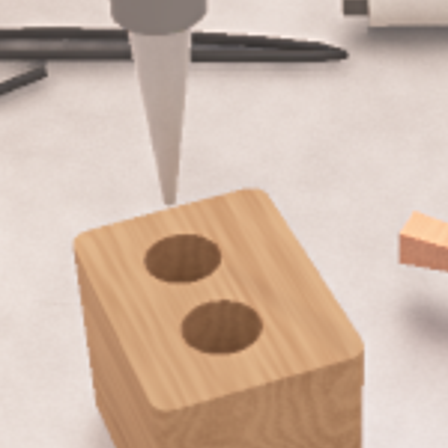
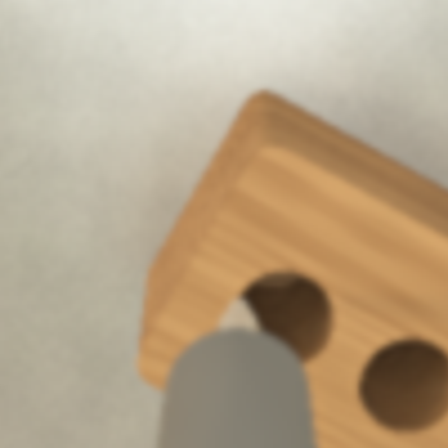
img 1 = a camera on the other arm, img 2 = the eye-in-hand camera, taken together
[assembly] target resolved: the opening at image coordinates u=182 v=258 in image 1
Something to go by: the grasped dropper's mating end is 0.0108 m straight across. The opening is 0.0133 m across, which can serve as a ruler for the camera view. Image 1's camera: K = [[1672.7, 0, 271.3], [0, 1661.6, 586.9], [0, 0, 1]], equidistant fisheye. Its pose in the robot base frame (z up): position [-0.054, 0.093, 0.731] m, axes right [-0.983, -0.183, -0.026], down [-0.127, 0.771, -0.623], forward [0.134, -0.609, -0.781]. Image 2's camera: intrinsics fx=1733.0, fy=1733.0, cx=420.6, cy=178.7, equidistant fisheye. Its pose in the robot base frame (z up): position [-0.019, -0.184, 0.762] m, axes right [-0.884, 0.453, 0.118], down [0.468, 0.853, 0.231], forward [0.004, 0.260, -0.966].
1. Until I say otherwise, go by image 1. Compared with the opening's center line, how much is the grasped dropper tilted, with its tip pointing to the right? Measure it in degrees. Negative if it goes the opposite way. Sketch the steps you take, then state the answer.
Tip at (169, 202)
30 mm back along its center line: (161, 51)
If it were straight, that would be at (157, 56)
The difference has a component of 4.1 px to the right
At about 6.28 px/mm, that's 4.1 / 6.28 = 0.7 mm
Its rear end leans asin(0.7 / 30) = 1° that way, so its tip points to the left
So: -1
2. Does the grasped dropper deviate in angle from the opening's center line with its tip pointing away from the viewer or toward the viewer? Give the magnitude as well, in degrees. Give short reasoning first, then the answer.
Tip at (169, 202)
30 mm back along its center line: (161, 51)
If it were straight, that would be at (157, 56)
The difference has a component of 5.1 px away from the viewer
At about 3.32 px/mm, that's 5.1 / 3.32 = 1.5 mm
Its rear end leans asin(1.5 / 30) = 3° that way, so its tip points toward the viewer
So: toward, 3°
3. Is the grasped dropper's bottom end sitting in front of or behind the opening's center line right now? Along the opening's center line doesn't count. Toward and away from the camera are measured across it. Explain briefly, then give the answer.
Image 1: tip at (169, 202), opening at (182, 258)
Image 2: tip at (238, 306), opening at (283, 320)
Let g be the gap along the axis, d the offset away from image 1's camera, and s the offset to the right in image 1
s ≈ -1.4 mm
In image 1 it looks 9.9 mm out along the axis: 0.77 g + 0.64 d = 9.9
In image 2 it looks -2.4 mm out along the axis: 0.31 g - 0.76 d - 0.57 s = -2.4
Solving: g = 7.0 mm, d = 7.1 mm
So: behind
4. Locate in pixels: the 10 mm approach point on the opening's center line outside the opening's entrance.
(179, 213)
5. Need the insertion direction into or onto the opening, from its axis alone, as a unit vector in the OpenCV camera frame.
[0.03, 0.62, 0.78]
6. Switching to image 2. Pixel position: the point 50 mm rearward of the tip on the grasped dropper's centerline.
(237, 436)
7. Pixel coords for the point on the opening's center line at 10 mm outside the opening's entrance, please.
(286, 345)
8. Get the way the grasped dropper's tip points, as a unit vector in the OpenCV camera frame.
[-0.10, -0.18, 0.98]
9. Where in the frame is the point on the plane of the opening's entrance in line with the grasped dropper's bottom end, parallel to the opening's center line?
(237, 290)
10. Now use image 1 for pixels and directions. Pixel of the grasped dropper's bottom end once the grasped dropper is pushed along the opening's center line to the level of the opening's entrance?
(172, 233)
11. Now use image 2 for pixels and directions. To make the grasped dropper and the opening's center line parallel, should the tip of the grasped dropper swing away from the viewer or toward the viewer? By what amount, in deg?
toward, 3°
